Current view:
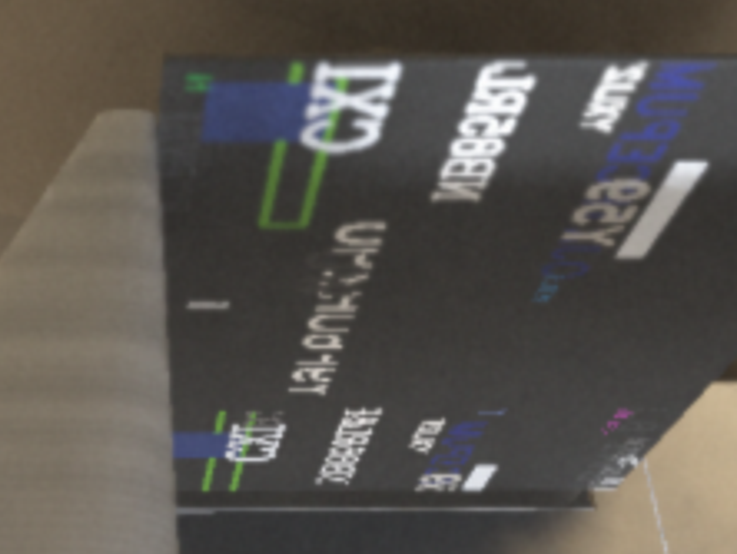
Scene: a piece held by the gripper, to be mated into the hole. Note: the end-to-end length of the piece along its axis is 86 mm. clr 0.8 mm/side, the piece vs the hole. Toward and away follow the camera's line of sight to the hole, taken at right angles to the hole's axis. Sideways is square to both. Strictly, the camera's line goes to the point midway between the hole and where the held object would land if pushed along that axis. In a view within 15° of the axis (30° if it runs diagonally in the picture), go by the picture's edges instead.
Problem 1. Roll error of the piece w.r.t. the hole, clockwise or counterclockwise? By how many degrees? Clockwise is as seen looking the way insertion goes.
0°

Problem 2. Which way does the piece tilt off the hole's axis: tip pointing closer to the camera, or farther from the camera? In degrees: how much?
0°

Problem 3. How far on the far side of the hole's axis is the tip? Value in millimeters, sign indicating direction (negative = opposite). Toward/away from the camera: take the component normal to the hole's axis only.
2

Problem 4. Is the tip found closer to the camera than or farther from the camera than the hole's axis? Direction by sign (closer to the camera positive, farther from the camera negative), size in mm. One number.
-2
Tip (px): [370, 486]
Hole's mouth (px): [342, 496]
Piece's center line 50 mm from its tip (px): [466, 295]
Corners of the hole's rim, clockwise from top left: [94, 486], [587, 484], [592, 506], [94, 508]
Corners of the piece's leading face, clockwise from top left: [140, 483], [600, 481], [602, 489], [140, 491]
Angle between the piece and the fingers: 90°
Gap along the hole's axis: 2 mm
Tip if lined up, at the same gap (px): [345, 490]
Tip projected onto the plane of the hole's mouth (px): [368, 492]
